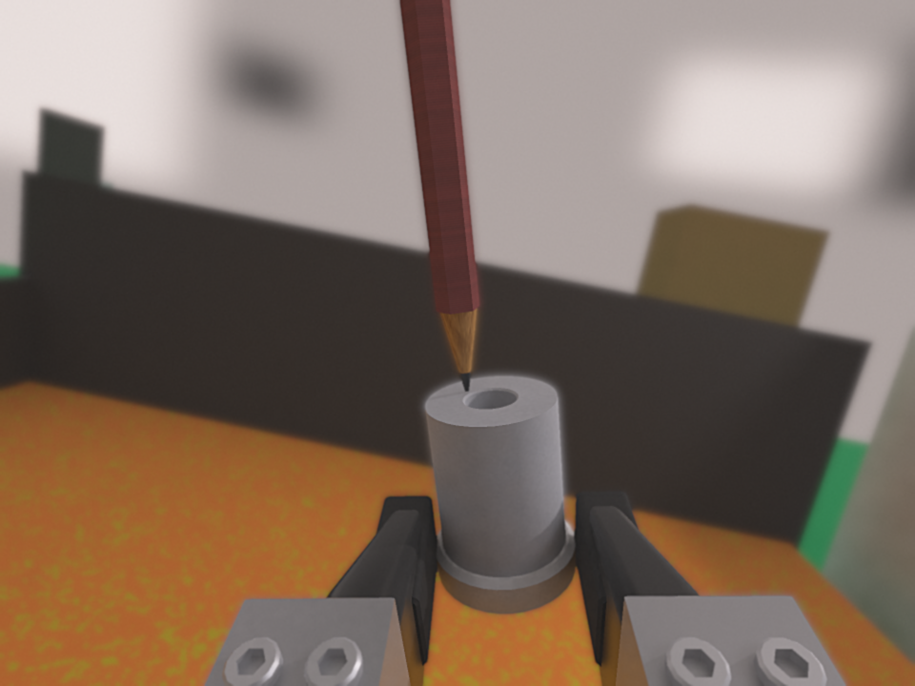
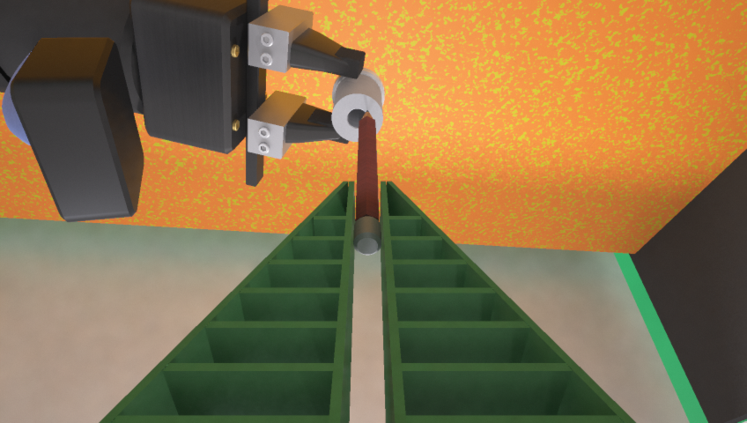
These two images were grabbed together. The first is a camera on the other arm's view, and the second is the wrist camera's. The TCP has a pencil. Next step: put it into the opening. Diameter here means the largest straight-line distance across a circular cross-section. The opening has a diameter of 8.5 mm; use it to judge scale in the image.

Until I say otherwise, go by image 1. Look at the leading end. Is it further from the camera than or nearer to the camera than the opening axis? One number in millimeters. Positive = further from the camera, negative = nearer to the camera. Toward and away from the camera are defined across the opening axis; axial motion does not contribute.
+4
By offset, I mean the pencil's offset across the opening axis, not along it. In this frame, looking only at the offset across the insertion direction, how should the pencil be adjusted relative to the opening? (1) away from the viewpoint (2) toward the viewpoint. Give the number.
2
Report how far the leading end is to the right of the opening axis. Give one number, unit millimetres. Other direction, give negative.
-4
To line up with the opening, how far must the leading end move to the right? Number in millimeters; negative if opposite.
+4
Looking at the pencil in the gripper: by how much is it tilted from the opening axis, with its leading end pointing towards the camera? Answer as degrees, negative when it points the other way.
0.0
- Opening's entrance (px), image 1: (490, 398)
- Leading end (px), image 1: (467, 390)
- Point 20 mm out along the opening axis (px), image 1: (478, 275)
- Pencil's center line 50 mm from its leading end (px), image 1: (432, 67)
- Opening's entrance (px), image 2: (357, 118)
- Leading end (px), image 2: (367, 111)
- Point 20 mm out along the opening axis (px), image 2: (356, 138)
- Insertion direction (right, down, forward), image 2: [0.00, -0.55, 0.83]
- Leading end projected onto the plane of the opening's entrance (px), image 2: (367, 110)
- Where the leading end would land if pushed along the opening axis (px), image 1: (467, 391)
